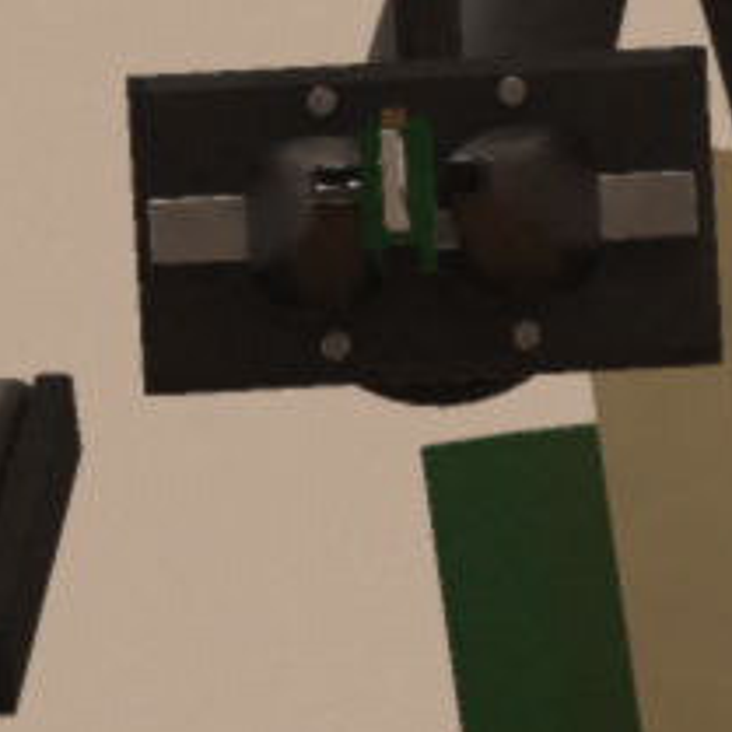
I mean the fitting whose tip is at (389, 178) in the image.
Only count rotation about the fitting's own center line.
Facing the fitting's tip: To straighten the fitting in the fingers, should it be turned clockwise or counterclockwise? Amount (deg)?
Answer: 0°

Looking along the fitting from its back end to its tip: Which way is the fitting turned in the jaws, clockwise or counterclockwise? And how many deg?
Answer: 0°

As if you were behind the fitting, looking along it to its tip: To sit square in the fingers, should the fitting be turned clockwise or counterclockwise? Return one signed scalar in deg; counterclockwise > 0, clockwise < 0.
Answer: 0
